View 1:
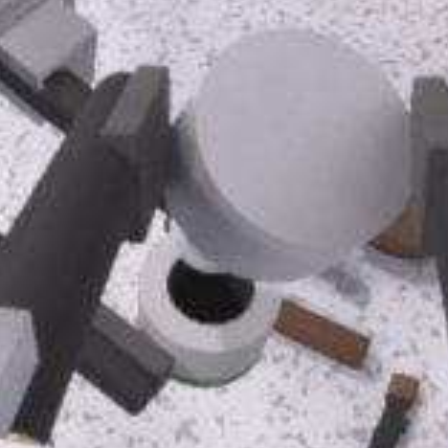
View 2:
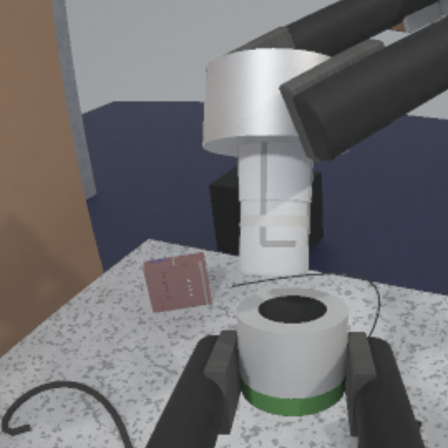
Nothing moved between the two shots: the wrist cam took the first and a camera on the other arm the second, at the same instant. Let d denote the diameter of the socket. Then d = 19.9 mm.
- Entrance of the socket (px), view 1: x=210, y=285
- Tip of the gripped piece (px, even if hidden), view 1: x=211, y=233
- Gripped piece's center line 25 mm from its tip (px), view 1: x=250, y=194
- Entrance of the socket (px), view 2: x=292, y=308
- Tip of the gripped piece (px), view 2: x=274, y=272
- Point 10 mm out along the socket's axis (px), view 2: x=292, y=275
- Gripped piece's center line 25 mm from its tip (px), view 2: x=275, y=179
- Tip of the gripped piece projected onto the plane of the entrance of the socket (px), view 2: x=274, y=315
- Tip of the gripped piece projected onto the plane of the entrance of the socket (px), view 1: x=206, y=258
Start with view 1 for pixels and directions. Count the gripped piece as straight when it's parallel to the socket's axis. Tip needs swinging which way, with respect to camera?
Toward the camera.
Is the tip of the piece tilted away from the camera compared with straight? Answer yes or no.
yes
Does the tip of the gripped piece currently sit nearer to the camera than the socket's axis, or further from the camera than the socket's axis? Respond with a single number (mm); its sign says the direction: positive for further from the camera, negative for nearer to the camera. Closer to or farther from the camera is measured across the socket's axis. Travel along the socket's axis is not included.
6
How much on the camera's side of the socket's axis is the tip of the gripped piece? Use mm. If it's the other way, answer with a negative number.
-6
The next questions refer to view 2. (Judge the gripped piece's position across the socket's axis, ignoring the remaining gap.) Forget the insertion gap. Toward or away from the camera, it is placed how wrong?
Too much toward the camera
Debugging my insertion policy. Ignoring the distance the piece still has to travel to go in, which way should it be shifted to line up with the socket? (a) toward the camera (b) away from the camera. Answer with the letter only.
b
